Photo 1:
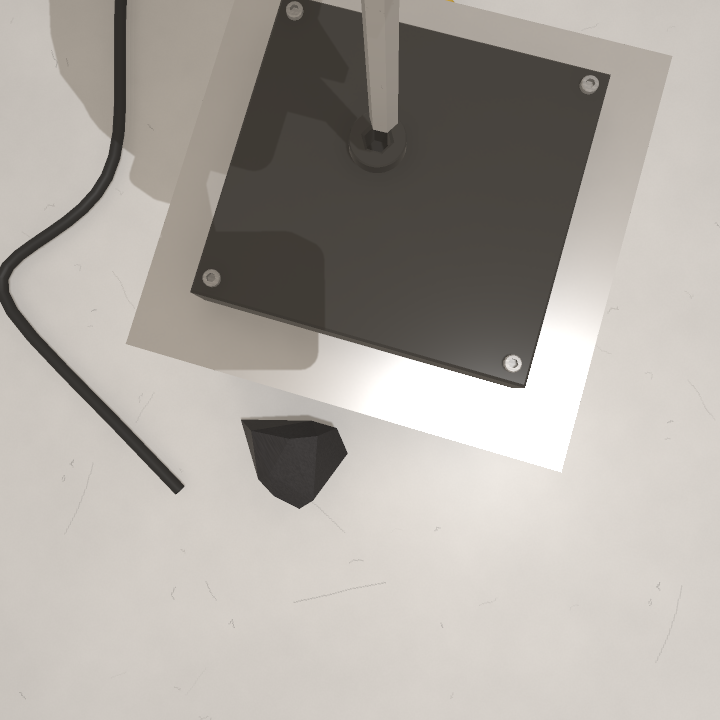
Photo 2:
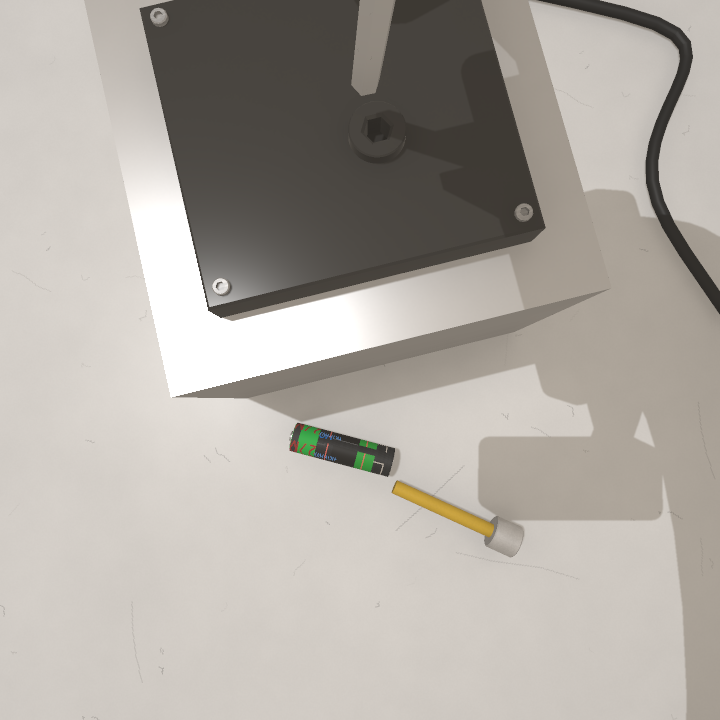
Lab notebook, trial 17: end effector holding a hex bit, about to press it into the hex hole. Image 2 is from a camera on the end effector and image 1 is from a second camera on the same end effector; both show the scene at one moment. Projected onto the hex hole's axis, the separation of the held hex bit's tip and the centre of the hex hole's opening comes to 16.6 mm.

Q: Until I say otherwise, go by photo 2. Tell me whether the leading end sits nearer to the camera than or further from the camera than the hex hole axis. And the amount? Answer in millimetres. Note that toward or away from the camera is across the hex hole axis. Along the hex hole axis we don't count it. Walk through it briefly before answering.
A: Photo 2: leading end at (365, 82), hex hole at (377, 128)
Photo 1: leading end at (383, 121), hex hole at (377, 138)
Let g be the gap along the axis, d the offset away from photo 2's camera, and s the offset to the right in photo 2
s ≈ -3.5 mm
In photo 2 it looks 10.3 mm out along the axis: 0.48 g + 0.88 d + 0.02 s = 10.3
In photo 1 it looks 3.9 mm out along the axis: 0.45 g - 0.75 d + 0.48 s = 3.9
Solving: g = 16.8 mm, d = 2.6 mm
Final answer: 2.6 mm further
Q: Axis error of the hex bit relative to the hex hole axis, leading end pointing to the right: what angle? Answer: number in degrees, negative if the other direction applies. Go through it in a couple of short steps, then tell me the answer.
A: Leading end at (365, 82)
20 mm back along its center line: (372, 33)
If it were straight, that would be at (365, 25)
The difference has a component of 7.5 px to the right
At about 4.69 px/mm, that's 7.5 / 4.69 = 1.6 mm
Its top leans asin(1.6 / 20) = 5° that way, so its leading end points to the left
Final answer: -5
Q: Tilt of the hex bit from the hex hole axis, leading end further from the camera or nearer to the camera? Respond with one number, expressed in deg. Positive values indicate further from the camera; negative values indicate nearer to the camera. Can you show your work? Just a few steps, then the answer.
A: If it were straight, the hex bit would be seen about 33° from end-on
It's seen about 28° from end-on
Its top leans 33 - 28 = 5° nearer to the camera, so its leading end points further from the camera
Final answer: 5
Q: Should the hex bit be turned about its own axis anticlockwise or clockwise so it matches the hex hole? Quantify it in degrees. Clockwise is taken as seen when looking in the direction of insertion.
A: 0°
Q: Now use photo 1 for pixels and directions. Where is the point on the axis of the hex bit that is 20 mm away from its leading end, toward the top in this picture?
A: (381, 61)
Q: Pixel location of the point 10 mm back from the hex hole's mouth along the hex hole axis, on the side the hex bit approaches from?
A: (377, 119)
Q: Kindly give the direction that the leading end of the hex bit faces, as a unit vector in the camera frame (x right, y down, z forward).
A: [0.07, 0.17, 0.98]
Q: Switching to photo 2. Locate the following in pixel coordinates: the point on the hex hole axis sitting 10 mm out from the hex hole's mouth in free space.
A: (378, 108)
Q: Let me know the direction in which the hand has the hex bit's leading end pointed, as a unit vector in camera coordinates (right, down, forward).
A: [-0.07, 0.00, 1.00]
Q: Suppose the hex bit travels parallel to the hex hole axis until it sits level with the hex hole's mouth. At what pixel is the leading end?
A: (365, 118)
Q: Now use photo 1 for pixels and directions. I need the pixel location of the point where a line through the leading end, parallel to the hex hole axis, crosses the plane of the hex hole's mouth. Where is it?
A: (383, 152)
